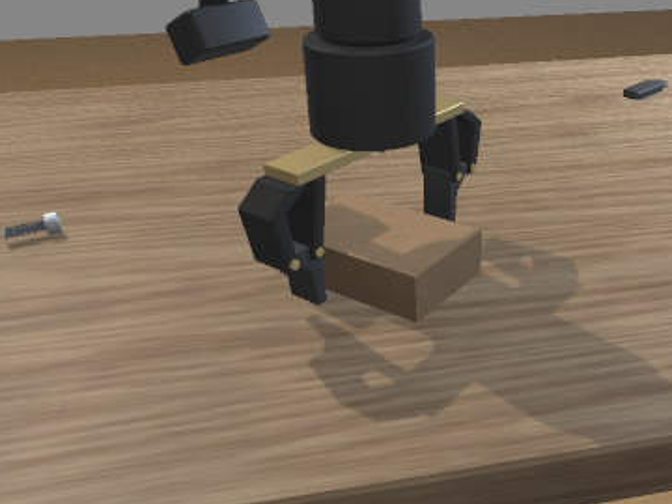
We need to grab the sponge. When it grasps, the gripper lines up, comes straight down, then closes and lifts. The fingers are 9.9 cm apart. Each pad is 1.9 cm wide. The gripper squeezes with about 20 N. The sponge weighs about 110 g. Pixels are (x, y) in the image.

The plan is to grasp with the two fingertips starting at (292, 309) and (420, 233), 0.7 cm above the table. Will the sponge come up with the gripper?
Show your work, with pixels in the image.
Way in: clear.
The fingers overlap it by 1.8 cm from their tips.
Width at the pads: 5.8 cm
Once gripped, the pads press on it head-on.
Weight: about 110 g
Center of mass: (379, 251), 0.3 cm horizontally from the middle of where it's gripped
The pads can hold that.
Answer: Yes.
